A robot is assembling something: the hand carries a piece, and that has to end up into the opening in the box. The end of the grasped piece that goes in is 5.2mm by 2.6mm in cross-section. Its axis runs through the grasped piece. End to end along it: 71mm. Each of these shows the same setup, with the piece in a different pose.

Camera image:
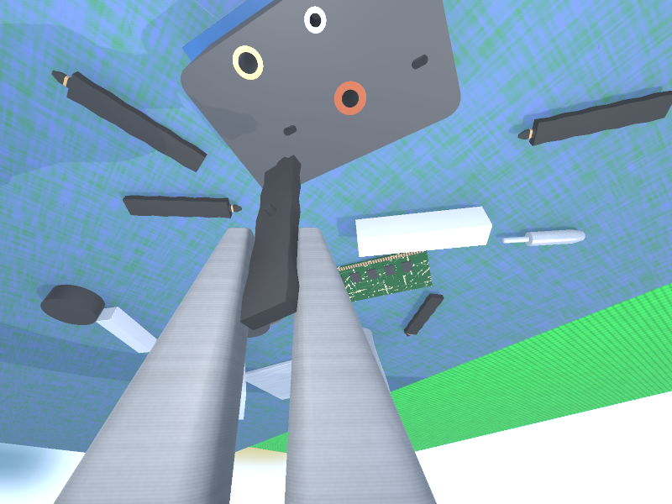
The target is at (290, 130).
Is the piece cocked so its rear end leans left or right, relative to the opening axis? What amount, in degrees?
right, 3°
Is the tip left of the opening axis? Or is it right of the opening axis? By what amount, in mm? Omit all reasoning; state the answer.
0 mm
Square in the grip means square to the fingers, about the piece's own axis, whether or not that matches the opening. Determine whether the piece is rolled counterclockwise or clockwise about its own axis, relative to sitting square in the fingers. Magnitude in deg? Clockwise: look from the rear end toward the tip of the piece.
counterclockwise, 31°
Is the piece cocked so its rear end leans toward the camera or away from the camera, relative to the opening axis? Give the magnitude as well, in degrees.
toward, 2°
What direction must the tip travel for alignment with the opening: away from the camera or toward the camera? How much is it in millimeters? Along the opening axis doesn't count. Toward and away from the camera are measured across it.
toward, 3 mm
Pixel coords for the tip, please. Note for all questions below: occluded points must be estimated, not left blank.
(283, 158)
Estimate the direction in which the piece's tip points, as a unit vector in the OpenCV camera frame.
[-0.07, -0.70, 0.71]
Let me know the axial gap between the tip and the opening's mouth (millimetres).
19 mm

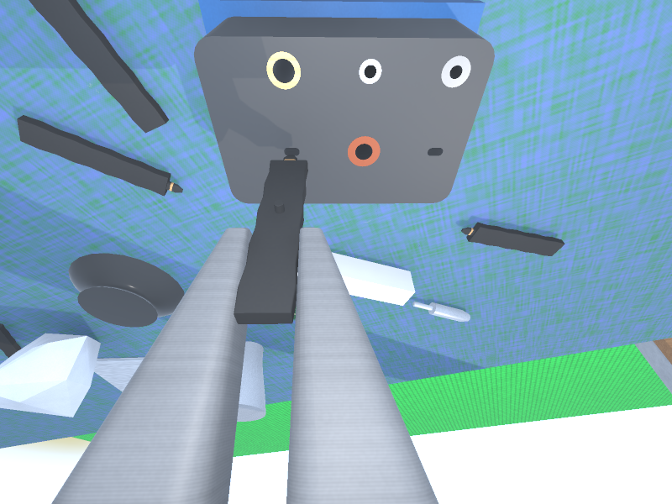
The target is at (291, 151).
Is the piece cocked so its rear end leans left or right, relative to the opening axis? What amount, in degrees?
0°
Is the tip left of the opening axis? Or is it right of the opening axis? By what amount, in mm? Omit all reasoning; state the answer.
0 mm
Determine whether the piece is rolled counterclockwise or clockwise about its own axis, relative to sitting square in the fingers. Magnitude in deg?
0°
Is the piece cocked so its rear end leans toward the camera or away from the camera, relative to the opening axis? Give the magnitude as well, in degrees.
0°
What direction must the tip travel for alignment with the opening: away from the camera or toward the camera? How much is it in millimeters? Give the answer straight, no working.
0 mm
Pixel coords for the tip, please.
(291, 155)
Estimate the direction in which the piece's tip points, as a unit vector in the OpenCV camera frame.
[-0.02, -0.72, 0.70]
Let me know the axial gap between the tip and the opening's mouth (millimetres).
3 mm

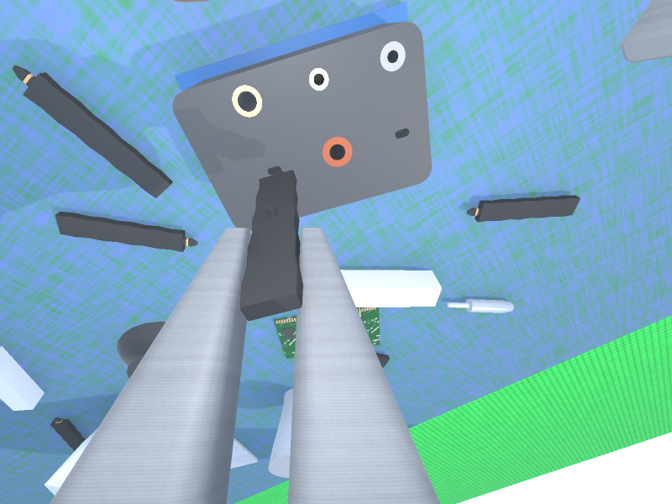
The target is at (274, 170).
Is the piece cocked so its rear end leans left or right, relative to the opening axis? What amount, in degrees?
right, 2°
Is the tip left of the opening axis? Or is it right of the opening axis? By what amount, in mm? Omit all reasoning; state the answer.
right, 2 mm
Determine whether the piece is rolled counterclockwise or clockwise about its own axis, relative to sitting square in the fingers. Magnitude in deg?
counterclockwise, 14°
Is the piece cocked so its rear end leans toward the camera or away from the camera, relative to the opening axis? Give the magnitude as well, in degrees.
away, 2°
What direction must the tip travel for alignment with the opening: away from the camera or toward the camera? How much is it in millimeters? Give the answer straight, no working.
away, 4 mm
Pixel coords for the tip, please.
(278, 172)
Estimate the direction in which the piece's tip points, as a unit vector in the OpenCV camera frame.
[-0.13, -0.61, 0.79]
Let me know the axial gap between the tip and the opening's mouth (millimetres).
11 mm

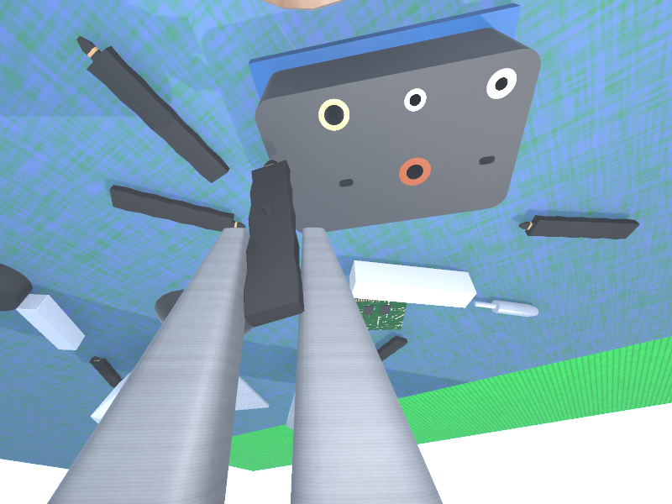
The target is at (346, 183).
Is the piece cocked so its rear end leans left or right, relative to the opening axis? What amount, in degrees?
right, 8°
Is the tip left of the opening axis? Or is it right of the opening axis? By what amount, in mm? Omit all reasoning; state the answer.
left, 30 mm
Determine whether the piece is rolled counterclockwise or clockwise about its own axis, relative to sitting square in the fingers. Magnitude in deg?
counterclockwise, 15°
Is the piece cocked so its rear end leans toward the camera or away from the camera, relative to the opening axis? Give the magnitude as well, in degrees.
toward, 3°
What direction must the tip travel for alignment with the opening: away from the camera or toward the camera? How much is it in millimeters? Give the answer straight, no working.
away, 7 mm
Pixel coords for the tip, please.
(270, 161)
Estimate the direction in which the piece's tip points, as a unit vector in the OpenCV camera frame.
[-0.16, -0.68, 0.72]
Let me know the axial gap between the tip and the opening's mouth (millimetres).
1 mm

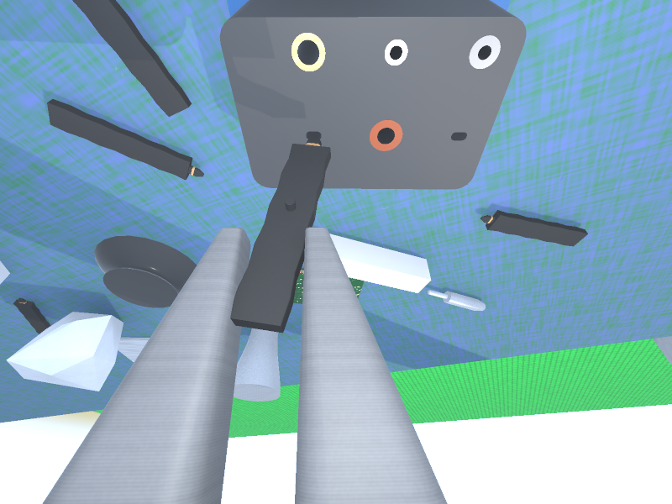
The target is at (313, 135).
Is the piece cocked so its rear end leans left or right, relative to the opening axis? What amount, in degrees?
left, 6°
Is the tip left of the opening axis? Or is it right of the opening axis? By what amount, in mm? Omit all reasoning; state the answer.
right, 1 mm
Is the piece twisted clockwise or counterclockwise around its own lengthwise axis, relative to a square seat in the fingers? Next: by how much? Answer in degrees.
counterclockwise, 1°
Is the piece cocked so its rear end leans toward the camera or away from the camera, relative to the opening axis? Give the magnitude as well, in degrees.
away, 9°
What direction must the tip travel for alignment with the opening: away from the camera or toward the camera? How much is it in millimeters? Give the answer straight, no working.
away, 4 mm
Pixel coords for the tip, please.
(316, 137)
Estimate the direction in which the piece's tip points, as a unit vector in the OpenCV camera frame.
[0.16, -0.82, 0.56]
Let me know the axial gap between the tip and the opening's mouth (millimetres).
8 mm
